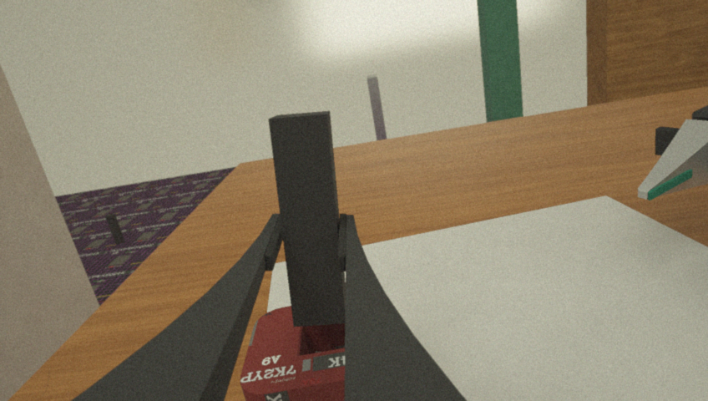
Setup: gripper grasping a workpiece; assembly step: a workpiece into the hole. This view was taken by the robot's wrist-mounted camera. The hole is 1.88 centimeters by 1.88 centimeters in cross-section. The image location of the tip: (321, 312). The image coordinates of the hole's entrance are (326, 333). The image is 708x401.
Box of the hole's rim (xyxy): [298, 313, 354, 354]
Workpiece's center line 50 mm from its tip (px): (306, 171)
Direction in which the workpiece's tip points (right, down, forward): [0.08, 0.97, 0.24]
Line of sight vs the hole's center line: 56°
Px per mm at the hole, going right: 2.9
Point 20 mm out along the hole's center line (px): (315, 283)
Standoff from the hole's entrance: 8.4 mm
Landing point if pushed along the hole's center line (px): (326, 332)
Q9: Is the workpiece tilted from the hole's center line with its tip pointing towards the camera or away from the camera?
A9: Towards
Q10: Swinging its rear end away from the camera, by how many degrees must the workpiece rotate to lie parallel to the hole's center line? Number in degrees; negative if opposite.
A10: -4
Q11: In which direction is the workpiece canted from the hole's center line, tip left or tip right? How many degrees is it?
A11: Left, 6°
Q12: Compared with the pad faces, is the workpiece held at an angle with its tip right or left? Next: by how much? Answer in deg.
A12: Right, 6°
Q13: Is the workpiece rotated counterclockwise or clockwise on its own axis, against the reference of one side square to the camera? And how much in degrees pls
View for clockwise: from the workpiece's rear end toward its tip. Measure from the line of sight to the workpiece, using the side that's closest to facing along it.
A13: Clockwise, 7°
